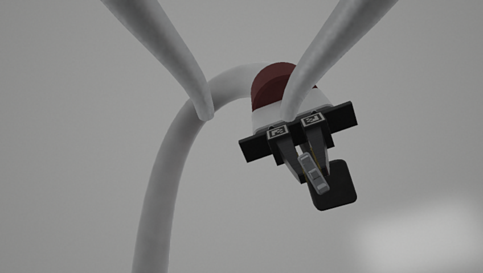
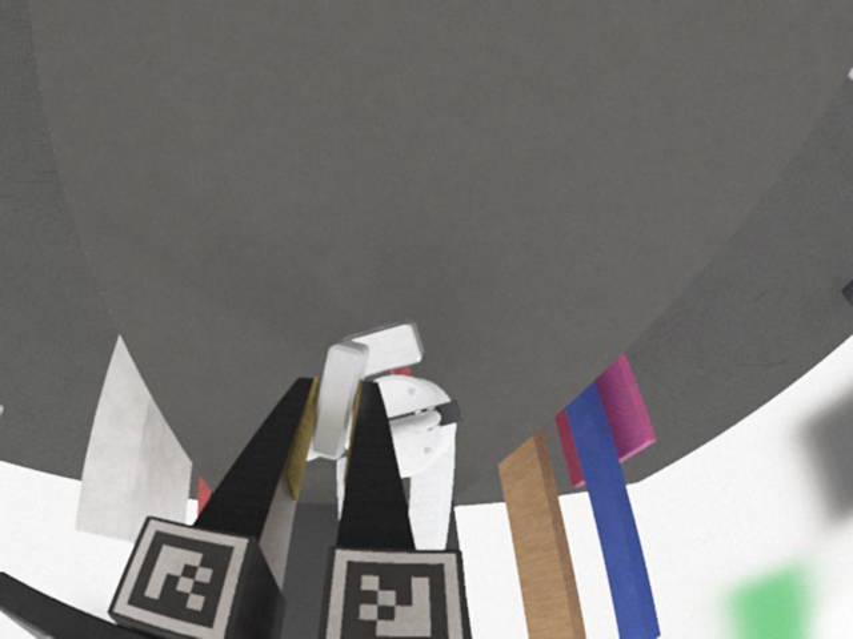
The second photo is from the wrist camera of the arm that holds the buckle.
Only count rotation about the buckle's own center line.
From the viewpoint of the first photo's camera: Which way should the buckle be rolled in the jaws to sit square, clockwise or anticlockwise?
Clockwise

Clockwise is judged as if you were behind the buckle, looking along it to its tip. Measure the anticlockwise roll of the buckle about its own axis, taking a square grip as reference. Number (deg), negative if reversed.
-10.9

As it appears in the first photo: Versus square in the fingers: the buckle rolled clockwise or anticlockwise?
Anticlockwise
